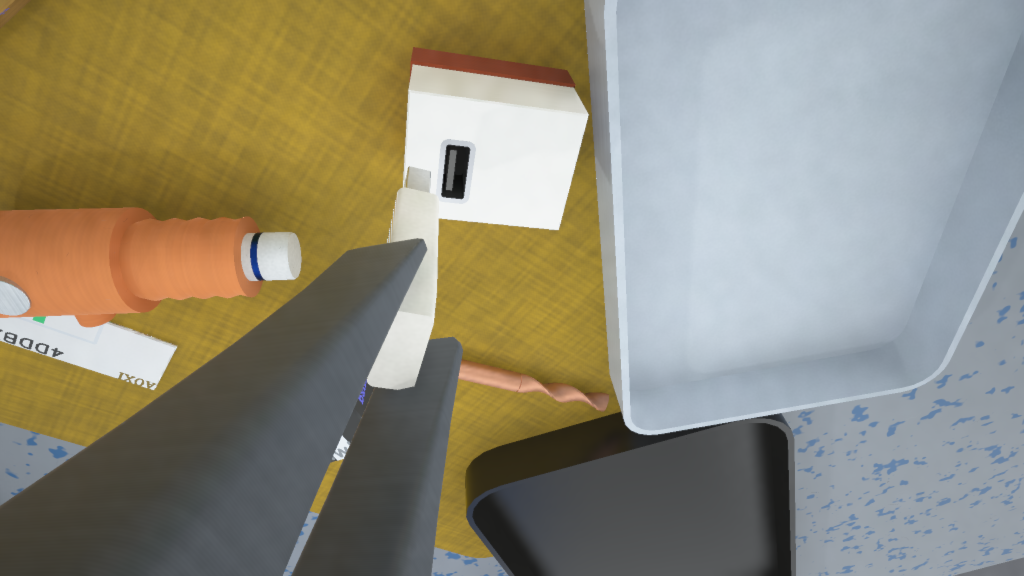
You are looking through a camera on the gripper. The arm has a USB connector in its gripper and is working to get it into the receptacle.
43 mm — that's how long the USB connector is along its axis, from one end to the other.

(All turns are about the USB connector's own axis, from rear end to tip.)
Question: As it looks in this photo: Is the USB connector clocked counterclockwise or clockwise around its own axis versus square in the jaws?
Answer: clockwise

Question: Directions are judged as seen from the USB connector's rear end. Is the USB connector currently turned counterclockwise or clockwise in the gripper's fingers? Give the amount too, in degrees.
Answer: clockwise, 30°

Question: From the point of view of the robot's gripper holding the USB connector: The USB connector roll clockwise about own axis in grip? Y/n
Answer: yes
